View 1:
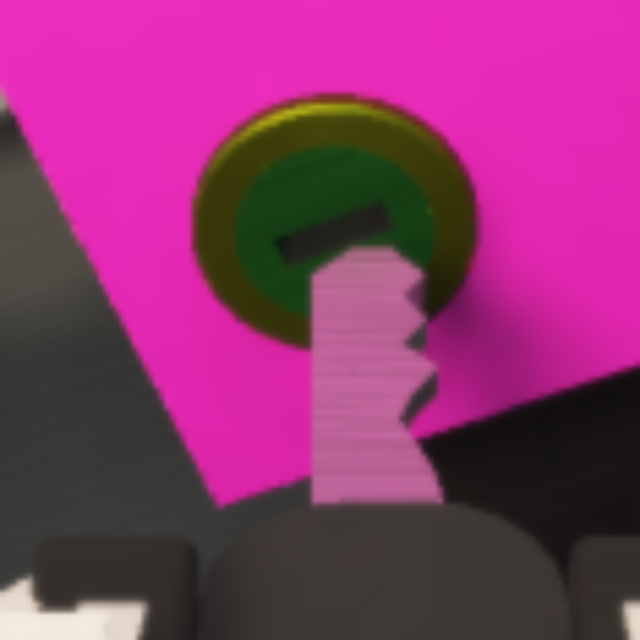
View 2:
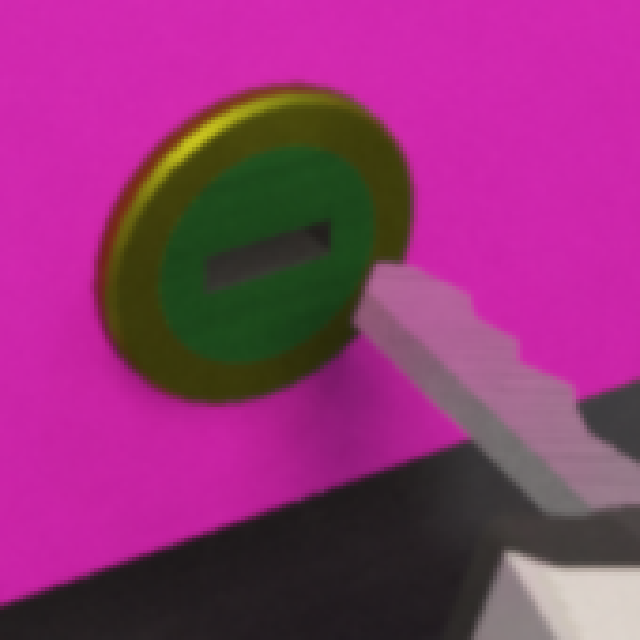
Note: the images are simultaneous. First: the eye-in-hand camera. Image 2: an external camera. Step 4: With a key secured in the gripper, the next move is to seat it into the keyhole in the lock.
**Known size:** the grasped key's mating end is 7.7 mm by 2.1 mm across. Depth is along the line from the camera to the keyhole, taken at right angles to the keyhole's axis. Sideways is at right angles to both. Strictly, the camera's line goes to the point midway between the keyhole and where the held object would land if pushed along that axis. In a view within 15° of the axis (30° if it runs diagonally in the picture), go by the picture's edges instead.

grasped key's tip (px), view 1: [371, 261]
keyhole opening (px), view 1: [334, 234]
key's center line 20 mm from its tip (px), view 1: [378, 462]
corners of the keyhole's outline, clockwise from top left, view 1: [273, 239], [382, 200], [395, 229], [286, 267]
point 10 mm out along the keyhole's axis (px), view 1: [332, 316]
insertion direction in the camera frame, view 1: [-0.01, -0.37, 0.93]
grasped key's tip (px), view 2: [386, 281]
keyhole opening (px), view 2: [268, 255]
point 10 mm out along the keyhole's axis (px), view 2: [363, 340]
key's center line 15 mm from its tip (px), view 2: [537, 425]
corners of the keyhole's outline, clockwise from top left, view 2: [204, 256], [331, 217], [331, 254], [205, 293]
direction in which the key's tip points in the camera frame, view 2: [-0.62, -0.52, 0.59]
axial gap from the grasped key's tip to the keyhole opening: 7.2 mm
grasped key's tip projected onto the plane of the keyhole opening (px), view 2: [318, 220]
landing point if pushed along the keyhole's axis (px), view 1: [370, 203]
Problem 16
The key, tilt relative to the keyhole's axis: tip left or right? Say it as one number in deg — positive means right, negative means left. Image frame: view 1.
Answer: -1
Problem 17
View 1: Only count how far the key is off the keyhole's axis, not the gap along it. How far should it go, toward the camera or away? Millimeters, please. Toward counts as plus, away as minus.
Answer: -2.4 mm
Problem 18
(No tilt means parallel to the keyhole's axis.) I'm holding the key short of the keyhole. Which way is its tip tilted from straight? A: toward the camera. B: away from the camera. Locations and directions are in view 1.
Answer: A
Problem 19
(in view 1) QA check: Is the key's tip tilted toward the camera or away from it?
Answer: The tip is tilted 3° toward the camera.
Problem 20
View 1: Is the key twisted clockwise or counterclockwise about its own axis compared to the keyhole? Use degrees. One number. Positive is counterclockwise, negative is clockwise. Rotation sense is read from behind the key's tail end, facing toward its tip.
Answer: -22
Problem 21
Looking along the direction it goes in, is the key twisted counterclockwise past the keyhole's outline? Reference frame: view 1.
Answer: No.
